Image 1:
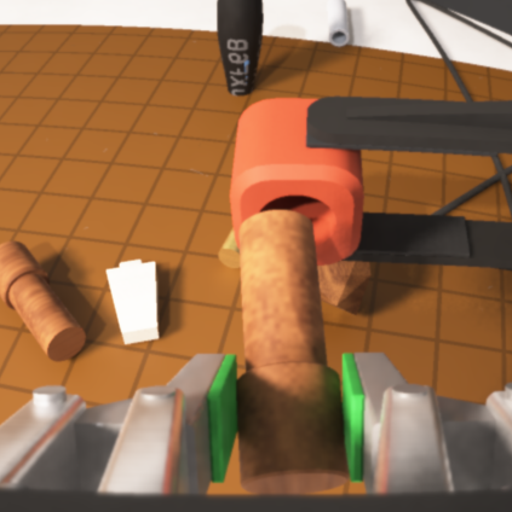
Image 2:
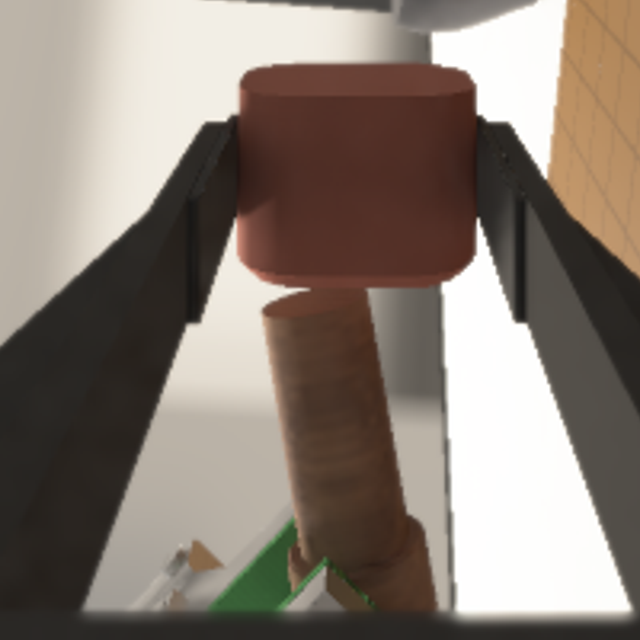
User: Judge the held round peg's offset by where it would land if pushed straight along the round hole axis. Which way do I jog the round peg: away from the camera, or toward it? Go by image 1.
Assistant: away

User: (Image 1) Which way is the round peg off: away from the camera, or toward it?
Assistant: toward

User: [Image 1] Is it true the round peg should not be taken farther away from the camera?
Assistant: No

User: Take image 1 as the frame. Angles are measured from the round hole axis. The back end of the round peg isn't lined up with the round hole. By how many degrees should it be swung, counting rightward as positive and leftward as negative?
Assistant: -6°

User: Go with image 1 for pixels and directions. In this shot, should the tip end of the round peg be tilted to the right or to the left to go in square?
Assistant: It should be tilted to the right.

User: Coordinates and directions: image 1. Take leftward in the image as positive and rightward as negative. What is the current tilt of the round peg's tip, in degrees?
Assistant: 6°

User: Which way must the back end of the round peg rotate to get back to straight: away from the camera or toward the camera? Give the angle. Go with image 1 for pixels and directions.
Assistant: Toward the camera, 10°

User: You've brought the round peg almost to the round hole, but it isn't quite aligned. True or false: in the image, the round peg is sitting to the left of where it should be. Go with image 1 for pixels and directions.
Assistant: True

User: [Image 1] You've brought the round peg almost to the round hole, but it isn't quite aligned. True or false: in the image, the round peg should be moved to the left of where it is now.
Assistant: False

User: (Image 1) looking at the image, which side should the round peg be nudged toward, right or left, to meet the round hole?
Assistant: right
